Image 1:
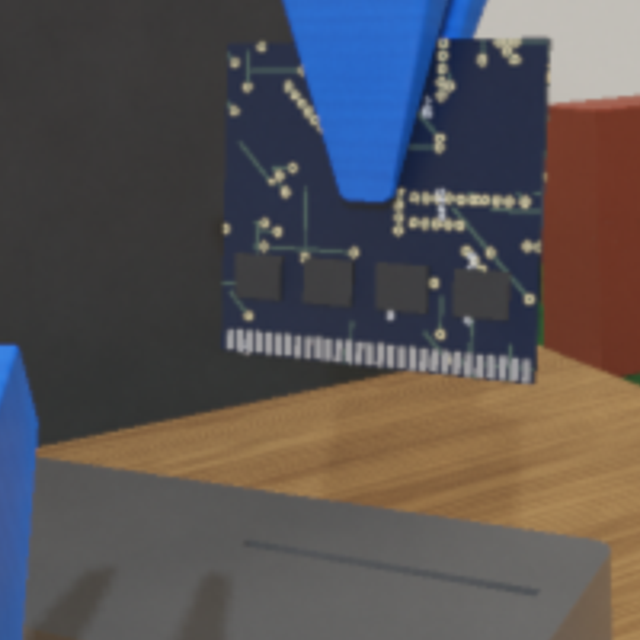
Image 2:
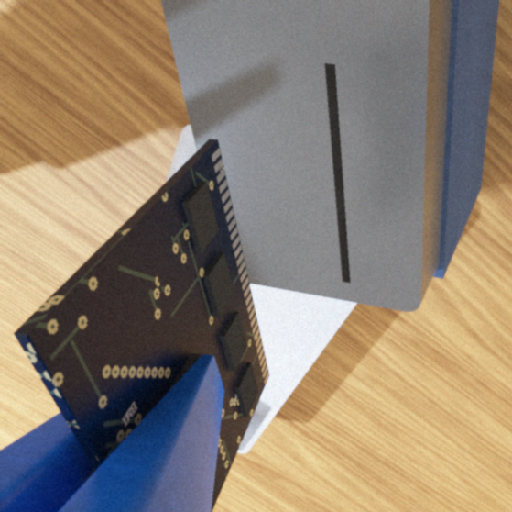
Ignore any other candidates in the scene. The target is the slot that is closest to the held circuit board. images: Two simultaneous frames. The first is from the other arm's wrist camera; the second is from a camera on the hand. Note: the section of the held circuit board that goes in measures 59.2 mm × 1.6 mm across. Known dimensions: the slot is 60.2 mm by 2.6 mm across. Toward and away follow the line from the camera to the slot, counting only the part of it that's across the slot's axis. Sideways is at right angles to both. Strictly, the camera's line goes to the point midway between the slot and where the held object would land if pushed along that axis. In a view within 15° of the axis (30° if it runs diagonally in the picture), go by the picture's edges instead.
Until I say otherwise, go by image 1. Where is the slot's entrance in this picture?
(382, 566)
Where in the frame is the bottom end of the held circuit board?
(369, 366)
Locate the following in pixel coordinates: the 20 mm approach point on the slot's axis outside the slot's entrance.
(375, 463)
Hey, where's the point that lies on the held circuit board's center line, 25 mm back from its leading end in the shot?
(374, 217)
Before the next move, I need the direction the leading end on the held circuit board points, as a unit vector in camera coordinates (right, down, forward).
[-0.04, 1.00, 0.09]
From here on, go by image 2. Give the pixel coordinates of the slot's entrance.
(339, 187)
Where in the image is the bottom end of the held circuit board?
(244, 275)
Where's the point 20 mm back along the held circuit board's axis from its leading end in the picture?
(208, 336)
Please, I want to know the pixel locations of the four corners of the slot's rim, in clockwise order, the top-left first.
(324, 63), (335, 64), (350, 283), (342, 281)
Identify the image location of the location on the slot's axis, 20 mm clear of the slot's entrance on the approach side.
(307, 222)
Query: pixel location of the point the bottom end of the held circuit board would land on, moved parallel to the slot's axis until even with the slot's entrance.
(319, 196)
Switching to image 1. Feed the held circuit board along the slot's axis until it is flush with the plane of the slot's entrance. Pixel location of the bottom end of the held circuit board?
(384, 583)
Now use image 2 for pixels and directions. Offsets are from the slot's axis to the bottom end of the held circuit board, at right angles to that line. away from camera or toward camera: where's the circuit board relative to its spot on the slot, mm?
away from camera, 6.5 mm
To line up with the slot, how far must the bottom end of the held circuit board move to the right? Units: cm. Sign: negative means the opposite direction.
0.22
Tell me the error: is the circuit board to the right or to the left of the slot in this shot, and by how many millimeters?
To the left, 2.2 millimeters
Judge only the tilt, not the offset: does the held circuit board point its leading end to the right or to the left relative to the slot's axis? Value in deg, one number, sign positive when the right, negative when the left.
-8
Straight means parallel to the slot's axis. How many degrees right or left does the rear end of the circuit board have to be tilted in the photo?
8° left.
